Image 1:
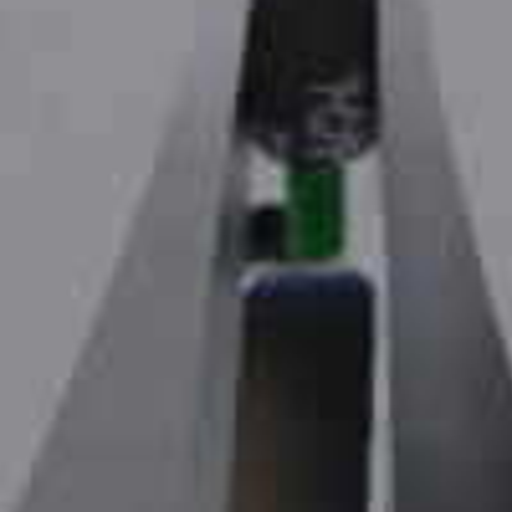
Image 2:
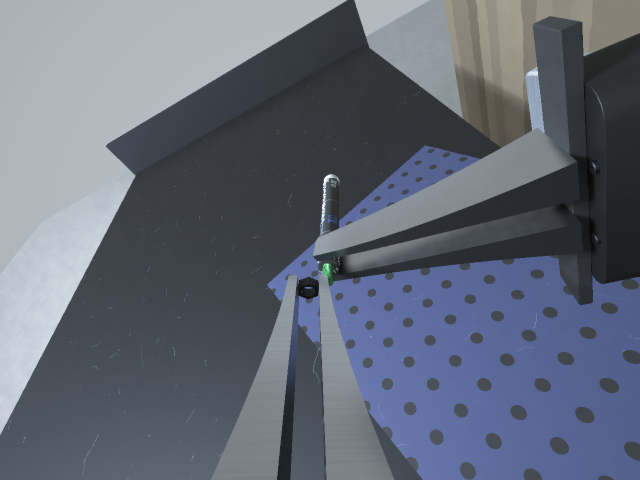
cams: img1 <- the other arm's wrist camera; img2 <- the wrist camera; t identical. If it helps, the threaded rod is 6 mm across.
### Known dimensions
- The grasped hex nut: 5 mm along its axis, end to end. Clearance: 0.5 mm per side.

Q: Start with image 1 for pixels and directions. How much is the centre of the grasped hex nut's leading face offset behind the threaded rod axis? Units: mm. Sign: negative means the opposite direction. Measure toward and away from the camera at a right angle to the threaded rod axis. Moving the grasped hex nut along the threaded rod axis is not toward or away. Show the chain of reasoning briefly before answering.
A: Image 1: leading end at (266, 227), threaded rod at (316, 247)
Image 2: leading end at (308, 283), threaded rod at (327, 282)
Let g be the gap along the axis, d the offset away from image 1's camera, and s the offset to the right in image 1
s ≈ -4.9 mm
In image 1 it looks -2.0 mm out along the axis: 0.83 g - 0.56 d - 0.01 s = -2.0
In image 2 it looks -9.3 mm across the axis (right is positive): -0.91 d + 0.42 s = -9.3
Solving: g = 2.9 mm, d = 8.0 mm
Answer: 8.0
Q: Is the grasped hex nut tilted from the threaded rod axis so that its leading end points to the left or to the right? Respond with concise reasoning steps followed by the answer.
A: Leading end at (266, 227)
10 mm back along its center line: (277, 311)
If it were straight, that would be at (268, 309)
The difference has a component of 9.4 px to the right
At about 9.63 px/mm, that's 9.4 / 9.63 = 1.0 mm
Its tail end leans asin(1.0 / 10) = 6° that way, so its leading end points to the left
Answer: left
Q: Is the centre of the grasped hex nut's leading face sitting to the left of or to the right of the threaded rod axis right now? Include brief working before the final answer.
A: Leading end at (266, 227), threaded rod at (316, 247)
Gap along the axis ≈ 2.9 mm
Pushed straight on, it lands at (266, 203)
Its miss has a component of 49.4 px to the left
Scale that way ≈ 10.08 px/mm
Offset = 49.4 / 10.08 = 4.9 mm
Answer: left
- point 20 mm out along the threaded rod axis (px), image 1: (317, 415)
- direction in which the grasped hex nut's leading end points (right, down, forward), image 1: [-0.10, -0.94, -0.32]
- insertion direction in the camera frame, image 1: [0.00, -0.94, -0.35]
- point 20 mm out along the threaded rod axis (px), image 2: (326, 313)
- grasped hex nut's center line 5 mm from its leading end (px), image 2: (308, 291)
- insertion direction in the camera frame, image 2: [0.05, -0.58, 0.81]
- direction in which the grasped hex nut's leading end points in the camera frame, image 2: [-0.02, -0.64, 0.76]
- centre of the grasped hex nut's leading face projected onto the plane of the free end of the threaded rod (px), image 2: (308, 279)
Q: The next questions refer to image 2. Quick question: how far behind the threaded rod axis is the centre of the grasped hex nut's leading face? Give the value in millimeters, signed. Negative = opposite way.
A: -0.7
